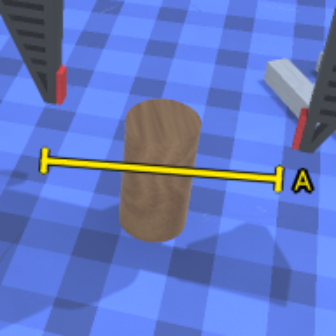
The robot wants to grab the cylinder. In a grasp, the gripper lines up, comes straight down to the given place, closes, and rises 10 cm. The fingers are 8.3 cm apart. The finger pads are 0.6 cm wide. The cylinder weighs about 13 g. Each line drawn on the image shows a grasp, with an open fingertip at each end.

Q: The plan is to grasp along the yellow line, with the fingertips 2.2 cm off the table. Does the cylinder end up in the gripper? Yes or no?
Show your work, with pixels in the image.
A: Open fingertips: (44, 160) and (278, 178)
Way in: clear.
The fingers overlap it by 2.4 cm from their tips.
Width at the pads: 2.4 cm
Once gripped, the pads press on it head-on.
Weight: about 13 g
Center of mass: (157, 172), 0.2 cm horizontally from the middle of where it's gripped
The pads can hold that.
Answer: Yes
